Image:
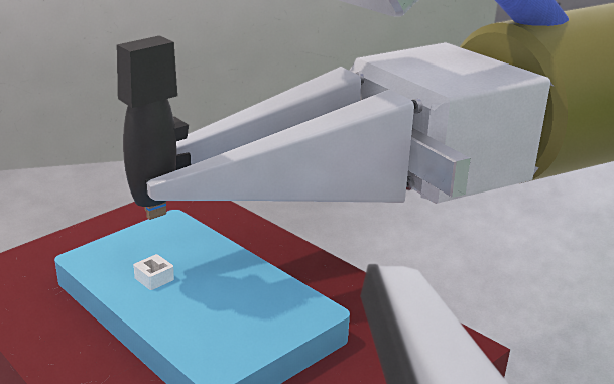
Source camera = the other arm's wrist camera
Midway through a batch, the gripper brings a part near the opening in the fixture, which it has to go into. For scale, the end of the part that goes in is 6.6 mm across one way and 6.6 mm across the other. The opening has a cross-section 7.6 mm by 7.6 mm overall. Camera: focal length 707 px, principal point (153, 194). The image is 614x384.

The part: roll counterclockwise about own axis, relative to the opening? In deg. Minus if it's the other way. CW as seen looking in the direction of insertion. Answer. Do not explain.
-4.7

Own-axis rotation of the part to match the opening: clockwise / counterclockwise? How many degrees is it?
Counterclockwise, 4.7°

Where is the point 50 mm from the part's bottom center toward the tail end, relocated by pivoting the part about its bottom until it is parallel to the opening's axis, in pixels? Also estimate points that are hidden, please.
(142, 70)

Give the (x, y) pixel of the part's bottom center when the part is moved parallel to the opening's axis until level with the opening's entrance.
(156, 264)

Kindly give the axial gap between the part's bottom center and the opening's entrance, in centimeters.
2.04 cm

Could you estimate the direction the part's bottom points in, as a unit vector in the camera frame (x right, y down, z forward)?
[0.04, 0.87, 0.49]

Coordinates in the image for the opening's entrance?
(153, 265)

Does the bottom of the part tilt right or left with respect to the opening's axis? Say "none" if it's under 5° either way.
none

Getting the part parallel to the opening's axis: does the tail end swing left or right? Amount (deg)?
Left, 1.4°

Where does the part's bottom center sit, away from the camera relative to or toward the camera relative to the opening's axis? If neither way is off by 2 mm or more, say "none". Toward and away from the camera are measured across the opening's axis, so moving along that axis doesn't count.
none

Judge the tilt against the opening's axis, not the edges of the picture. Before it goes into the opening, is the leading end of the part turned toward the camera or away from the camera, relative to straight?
away

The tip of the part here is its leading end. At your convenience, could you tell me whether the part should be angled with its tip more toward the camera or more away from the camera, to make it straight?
Toward

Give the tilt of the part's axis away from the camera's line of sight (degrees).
59.1°

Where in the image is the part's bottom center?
(153, 213)

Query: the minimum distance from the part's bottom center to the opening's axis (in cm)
0.14 cm
